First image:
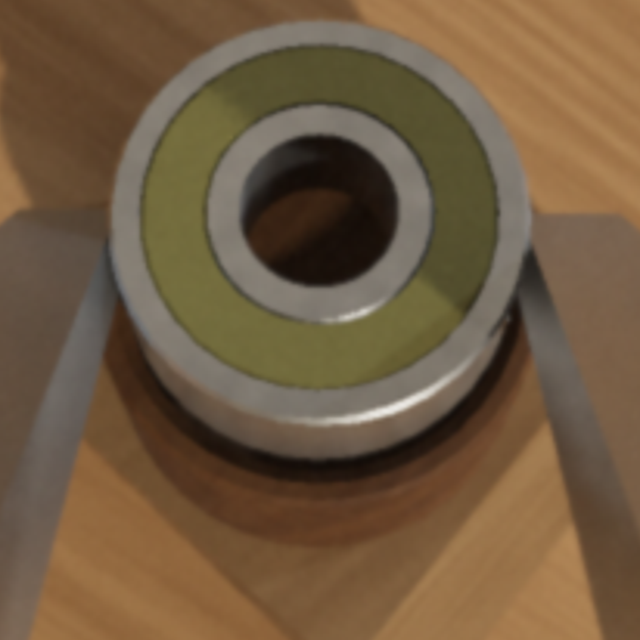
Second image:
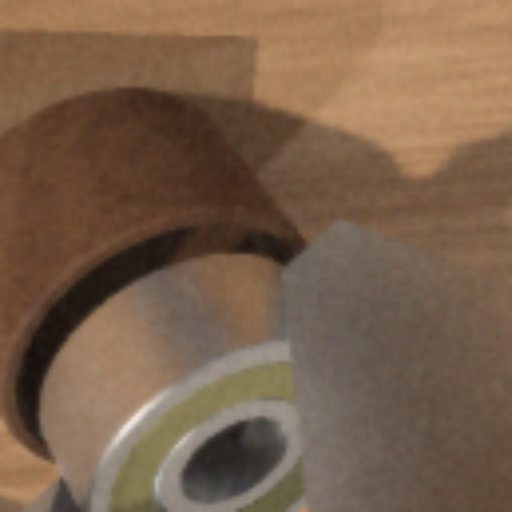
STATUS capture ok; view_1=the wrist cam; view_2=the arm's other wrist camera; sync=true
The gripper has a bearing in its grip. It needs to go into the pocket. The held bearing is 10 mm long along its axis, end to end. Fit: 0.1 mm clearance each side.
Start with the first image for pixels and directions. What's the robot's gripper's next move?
It's lined up and straight, so slide it straight in.
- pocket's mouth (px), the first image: (318, 271)
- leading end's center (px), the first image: (318, 259)
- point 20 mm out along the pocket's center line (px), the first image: (319, 169)
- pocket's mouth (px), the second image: (166, 347)
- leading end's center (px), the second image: (179, 369)
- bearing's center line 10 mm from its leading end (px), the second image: (233, 457)
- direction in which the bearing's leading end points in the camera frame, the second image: [-0.42, -0.58, 0.70]
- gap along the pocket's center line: 3 mm
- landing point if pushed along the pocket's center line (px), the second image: (166, 347)
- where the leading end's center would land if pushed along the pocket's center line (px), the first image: (318, 271)
